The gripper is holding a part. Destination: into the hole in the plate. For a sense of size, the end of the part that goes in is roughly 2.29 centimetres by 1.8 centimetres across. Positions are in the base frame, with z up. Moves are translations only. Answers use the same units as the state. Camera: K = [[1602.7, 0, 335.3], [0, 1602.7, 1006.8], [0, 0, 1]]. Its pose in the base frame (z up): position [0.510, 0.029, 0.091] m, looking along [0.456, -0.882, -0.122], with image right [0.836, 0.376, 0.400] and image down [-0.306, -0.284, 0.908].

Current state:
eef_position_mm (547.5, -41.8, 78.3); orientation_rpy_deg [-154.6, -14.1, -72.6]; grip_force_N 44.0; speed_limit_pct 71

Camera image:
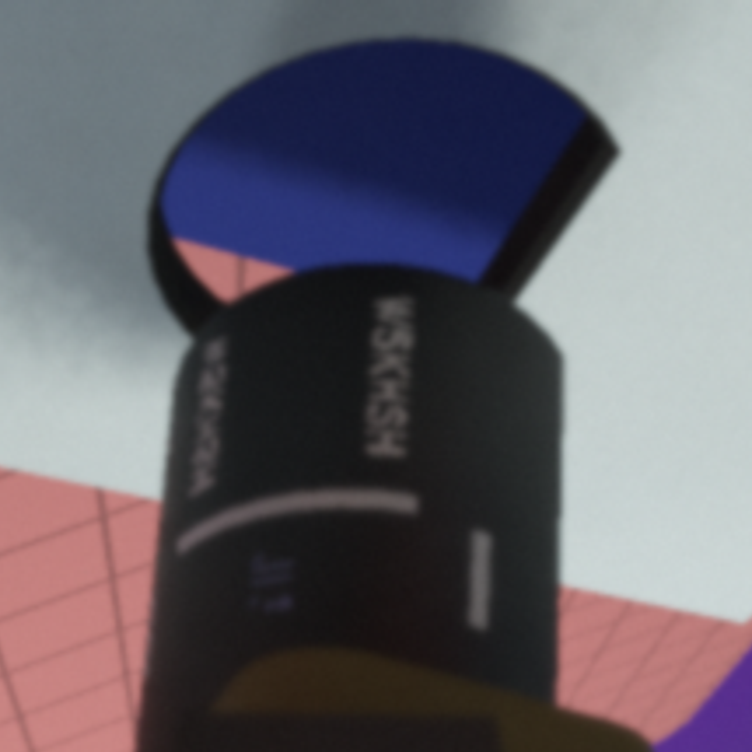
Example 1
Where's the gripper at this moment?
(547.5, -41.8, 78.3)
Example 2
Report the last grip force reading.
44.0 N
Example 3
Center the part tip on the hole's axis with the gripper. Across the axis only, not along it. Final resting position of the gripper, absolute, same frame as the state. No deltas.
(547.3, -39.0, 78.2)
